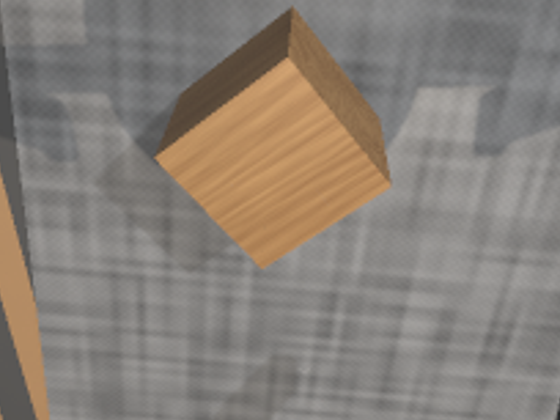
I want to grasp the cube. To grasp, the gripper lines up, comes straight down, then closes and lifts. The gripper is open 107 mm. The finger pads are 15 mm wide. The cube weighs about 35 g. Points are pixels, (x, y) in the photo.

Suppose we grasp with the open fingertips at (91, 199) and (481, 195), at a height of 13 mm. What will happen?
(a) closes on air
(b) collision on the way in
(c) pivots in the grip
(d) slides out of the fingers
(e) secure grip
d
